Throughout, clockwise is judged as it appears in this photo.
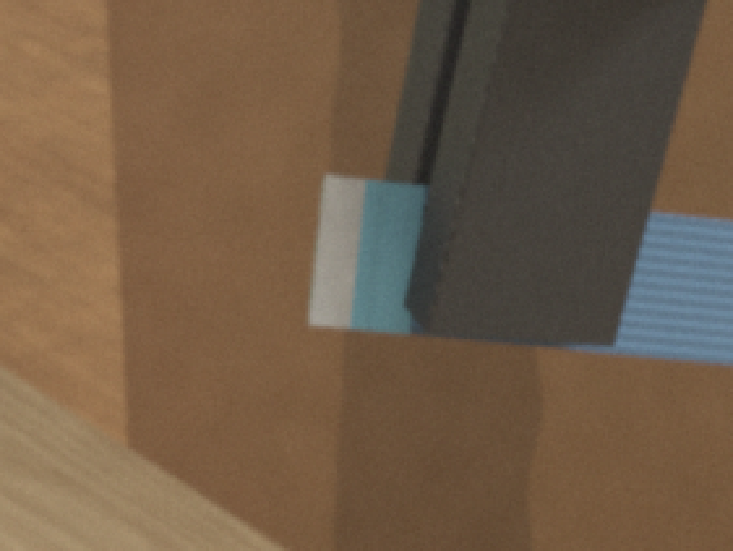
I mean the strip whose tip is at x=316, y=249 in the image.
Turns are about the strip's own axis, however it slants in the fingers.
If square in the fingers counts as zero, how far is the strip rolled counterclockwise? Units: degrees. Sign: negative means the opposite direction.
19
